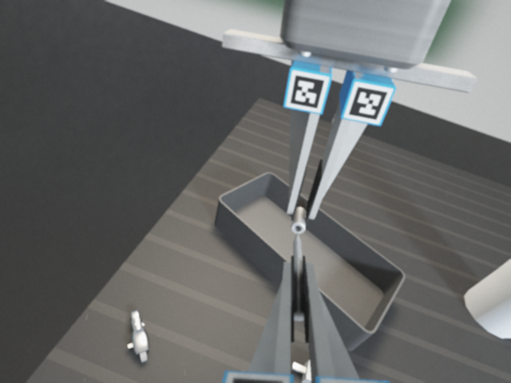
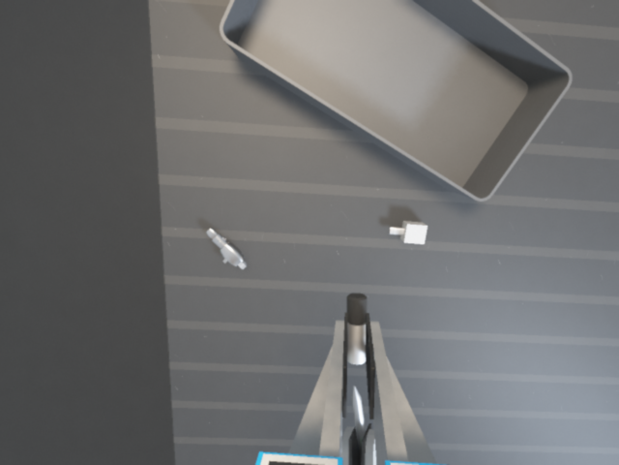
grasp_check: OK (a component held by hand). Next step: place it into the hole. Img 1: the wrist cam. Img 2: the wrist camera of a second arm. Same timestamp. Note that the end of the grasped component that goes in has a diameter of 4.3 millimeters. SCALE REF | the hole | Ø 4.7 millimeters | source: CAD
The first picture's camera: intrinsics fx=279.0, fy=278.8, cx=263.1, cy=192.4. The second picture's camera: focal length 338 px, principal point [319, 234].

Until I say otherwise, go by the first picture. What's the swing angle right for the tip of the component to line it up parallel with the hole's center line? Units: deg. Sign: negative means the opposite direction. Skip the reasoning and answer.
6
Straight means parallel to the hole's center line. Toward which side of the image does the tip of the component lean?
Left
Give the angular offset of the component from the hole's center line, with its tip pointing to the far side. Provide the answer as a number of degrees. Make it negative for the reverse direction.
-13
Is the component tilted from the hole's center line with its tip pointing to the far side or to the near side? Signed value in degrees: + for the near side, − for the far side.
13
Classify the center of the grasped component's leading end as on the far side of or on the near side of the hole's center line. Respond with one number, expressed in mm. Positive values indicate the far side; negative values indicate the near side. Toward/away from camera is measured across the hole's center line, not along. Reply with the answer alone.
-5
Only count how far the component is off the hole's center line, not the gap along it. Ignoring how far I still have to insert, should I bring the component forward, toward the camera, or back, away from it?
I should bring it back.
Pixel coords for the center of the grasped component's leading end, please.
[297, 232]
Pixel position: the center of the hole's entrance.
[297, 228]
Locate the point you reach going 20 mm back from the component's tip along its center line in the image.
[297, 264]
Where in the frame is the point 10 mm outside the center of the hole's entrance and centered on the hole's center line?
[296, 239]
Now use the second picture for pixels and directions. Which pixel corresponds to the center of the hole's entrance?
[356, 359]
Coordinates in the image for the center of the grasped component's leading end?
[354, 386]
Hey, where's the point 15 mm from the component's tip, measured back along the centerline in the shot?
[358, 413]
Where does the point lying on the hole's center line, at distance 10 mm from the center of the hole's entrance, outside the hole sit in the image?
[355, 381]
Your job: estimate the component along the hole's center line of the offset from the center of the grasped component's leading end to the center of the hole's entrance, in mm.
10
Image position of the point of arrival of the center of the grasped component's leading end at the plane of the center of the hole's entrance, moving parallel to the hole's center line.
[354, 365]
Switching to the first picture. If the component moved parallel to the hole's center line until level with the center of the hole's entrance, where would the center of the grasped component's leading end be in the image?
[298, 222]
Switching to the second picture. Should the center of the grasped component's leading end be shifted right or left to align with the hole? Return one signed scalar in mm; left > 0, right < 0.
-1
